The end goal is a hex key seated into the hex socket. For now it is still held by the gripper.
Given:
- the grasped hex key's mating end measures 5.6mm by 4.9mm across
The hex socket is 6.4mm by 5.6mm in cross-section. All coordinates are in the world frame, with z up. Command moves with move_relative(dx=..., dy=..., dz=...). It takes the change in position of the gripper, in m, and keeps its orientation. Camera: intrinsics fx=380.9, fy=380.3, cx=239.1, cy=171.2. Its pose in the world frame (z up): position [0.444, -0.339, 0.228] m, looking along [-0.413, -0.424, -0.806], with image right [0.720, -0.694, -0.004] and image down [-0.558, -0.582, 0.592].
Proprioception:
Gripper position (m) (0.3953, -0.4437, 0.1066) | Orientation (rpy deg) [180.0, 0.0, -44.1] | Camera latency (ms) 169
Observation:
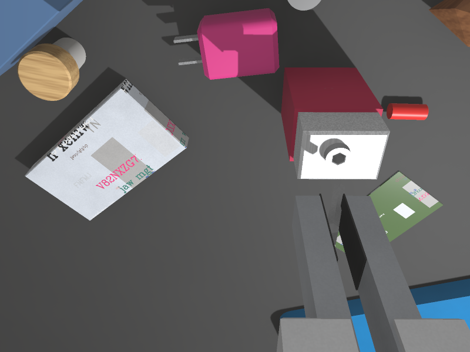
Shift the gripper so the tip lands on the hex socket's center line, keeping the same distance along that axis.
move_relative(dx=0.0060, dy=0.0048, dz=0.0000)
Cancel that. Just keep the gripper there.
move_relative(dx=0.0000, dy=0.0000, dz=0.0000)
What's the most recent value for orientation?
[180.0, 0.0, -44.1]
